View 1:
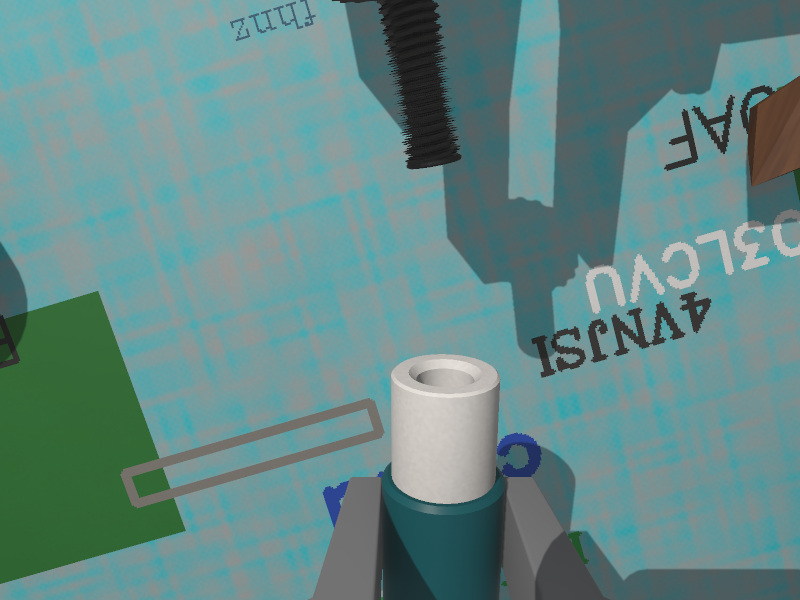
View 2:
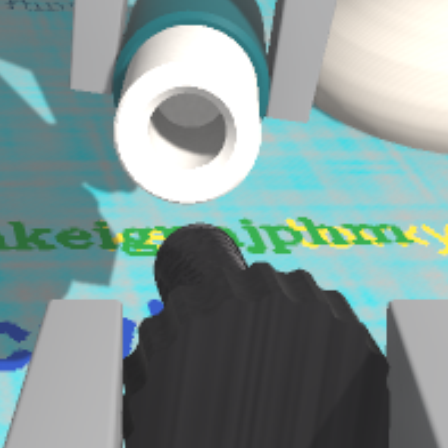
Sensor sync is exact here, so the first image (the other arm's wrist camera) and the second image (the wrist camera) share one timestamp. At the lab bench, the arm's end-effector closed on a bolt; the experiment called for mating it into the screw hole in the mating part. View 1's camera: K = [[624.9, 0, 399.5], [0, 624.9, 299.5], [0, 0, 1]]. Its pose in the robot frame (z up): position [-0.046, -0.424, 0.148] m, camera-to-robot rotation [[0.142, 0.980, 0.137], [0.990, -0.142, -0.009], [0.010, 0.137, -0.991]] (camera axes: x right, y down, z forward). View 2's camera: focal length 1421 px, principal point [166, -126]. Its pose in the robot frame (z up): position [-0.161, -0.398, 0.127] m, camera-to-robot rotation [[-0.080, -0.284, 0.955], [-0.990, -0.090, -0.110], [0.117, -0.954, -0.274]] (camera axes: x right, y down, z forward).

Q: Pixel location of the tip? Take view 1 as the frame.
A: [434, 163]
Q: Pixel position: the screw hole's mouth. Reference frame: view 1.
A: [445, 372]
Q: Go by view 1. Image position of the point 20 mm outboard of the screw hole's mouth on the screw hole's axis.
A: [448, 238]
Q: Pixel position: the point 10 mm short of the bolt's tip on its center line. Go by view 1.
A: [421, 88]
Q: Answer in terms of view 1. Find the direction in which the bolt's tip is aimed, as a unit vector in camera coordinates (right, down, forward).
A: [0.18, 0.94, 0.30]
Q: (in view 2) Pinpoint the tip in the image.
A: [197, 264]
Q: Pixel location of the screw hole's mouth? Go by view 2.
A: [186, 134]
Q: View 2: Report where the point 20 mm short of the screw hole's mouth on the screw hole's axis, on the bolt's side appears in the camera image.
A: [180, 201]
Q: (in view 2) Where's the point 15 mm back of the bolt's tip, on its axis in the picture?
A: [228, 341]
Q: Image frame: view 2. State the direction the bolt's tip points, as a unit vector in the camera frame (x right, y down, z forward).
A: [-0.14, -0.13, 0.98]
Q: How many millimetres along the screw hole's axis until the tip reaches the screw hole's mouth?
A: 30.1 mm
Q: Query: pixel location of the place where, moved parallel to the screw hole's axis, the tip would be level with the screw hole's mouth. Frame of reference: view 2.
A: [203, 151]
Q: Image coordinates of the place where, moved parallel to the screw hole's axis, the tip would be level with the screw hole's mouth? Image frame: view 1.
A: [431, 368]
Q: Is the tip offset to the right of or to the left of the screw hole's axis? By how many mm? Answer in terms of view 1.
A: 2.1 mm left
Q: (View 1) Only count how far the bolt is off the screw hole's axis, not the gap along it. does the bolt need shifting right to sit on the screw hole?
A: yes
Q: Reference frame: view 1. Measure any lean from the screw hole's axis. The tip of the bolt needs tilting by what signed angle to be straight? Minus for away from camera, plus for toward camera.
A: +3°
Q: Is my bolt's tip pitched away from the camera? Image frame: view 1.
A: Yes.
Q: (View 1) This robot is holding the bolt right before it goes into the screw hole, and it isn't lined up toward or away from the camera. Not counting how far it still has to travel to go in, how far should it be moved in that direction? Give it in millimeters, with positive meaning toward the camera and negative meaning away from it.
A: +1.5 mm
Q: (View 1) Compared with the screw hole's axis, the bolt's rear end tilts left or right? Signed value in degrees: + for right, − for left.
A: -10
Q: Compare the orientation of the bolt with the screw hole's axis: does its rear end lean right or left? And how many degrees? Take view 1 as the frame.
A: 10° left
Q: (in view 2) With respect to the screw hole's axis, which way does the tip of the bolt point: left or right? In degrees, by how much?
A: 11° left
